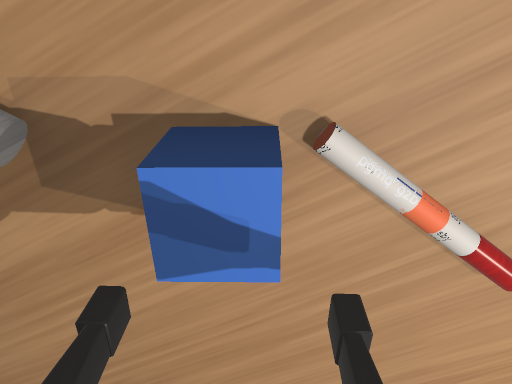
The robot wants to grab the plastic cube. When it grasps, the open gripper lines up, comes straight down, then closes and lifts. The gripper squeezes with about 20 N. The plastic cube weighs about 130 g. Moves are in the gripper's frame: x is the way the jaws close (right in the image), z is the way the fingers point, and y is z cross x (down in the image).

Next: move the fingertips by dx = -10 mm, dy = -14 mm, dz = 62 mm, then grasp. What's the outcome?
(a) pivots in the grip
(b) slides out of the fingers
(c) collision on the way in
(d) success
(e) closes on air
d
